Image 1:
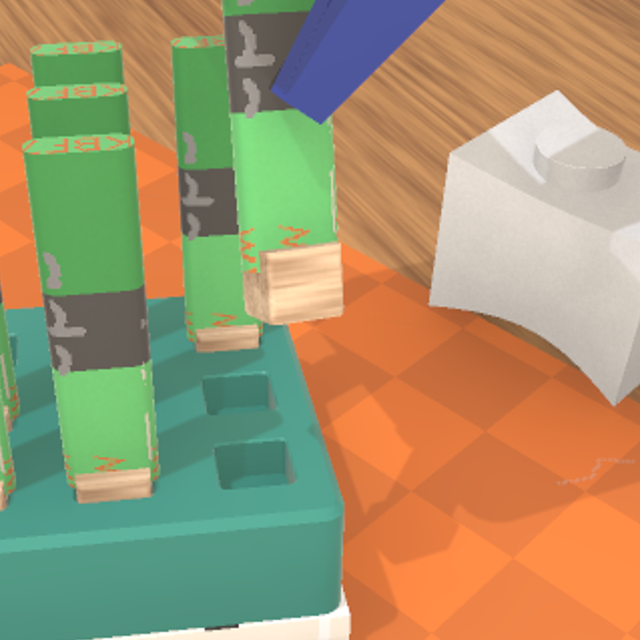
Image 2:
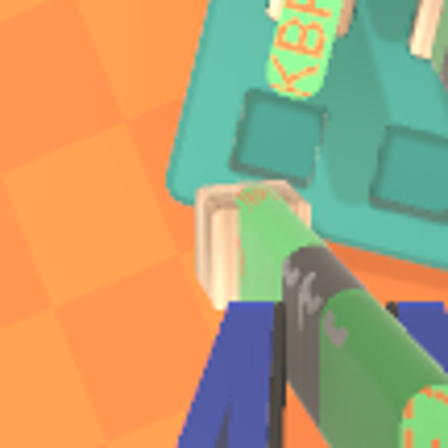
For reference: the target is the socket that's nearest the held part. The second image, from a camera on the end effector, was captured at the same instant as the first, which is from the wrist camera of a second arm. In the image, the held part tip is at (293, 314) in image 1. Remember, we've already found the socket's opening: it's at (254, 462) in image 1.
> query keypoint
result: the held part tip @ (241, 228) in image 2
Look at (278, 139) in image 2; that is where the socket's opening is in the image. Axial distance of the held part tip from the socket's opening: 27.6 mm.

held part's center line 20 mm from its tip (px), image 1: (285, 174)
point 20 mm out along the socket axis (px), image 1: (252, 356)
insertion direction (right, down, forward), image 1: [0.01, 0.81, 0.58]
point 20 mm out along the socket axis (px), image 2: (271, 170)
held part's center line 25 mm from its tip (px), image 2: (299, 303)
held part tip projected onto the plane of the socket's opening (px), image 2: (255, 177)
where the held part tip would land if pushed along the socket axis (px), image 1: (292, 466)
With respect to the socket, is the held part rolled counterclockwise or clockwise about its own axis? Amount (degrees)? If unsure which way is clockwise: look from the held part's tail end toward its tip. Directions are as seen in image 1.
14° counterclockwise
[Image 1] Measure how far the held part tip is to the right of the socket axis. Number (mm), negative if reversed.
6.1
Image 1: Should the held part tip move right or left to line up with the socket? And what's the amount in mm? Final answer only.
6.1 mm left
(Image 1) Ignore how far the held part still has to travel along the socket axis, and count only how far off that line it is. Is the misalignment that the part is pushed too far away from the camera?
No
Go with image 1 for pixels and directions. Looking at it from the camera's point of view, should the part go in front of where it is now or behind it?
behind
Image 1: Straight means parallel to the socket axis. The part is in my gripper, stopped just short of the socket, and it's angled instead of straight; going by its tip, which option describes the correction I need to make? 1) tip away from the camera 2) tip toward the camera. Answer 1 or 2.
1
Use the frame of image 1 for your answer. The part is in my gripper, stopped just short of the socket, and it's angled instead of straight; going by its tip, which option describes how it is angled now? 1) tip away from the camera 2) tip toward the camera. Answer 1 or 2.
2
